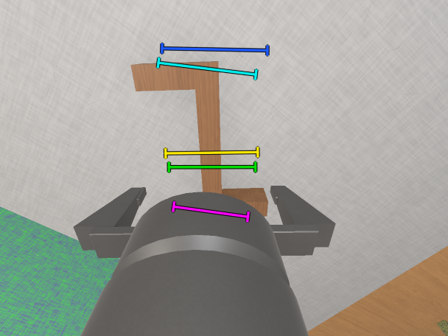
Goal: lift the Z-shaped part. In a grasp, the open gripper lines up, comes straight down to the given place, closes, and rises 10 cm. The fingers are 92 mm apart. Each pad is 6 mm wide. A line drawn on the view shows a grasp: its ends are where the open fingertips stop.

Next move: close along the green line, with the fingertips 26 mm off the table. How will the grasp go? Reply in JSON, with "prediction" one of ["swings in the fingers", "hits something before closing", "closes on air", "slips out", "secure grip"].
{"prediction": "secure grip"}
